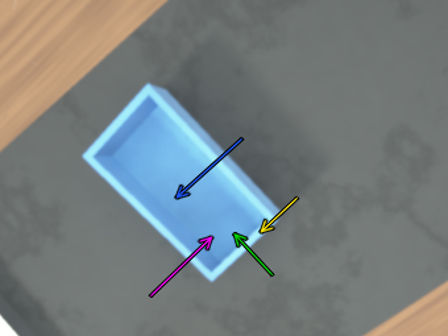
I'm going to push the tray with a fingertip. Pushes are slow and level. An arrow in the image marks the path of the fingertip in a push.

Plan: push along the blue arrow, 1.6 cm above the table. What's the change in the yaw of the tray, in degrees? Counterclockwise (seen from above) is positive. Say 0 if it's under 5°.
0
